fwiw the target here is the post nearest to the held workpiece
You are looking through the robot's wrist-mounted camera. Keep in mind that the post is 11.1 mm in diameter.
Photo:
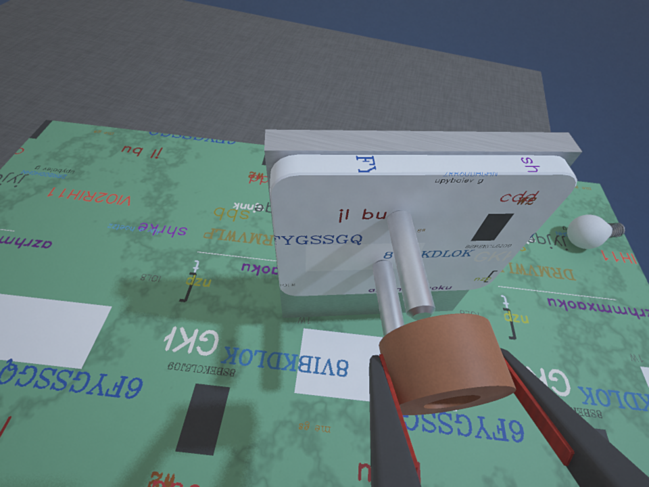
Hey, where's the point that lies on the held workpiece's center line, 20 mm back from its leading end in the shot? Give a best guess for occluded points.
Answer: [450, 396]
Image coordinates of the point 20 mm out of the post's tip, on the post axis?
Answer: [434, 370]
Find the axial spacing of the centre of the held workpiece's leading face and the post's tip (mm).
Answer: 10.1 mm
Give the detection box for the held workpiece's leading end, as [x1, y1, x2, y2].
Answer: [378, 313, 489, 354]
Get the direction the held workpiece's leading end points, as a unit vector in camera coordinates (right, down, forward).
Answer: [-0.12, -0.81, 0.57]
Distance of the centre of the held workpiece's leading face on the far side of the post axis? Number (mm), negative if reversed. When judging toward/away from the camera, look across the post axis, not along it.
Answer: -5.7
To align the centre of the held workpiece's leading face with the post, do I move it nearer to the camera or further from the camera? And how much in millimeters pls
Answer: Further, 5.7 mm
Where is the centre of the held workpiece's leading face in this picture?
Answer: [433, 336]
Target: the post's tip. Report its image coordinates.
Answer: [421, 316]
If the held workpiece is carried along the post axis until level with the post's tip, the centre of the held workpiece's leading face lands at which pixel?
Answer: [426, 309]
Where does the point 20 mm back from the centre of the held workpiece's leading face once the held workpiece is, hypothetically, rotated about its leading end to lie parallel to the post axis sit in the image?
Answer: [447, 396]
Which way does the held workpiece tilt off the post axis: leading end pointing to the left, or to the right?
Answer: Left
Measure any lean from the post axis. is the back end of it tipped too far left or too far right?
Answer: right
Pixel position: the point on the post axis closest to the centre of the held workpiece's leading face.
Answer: [428, 342]
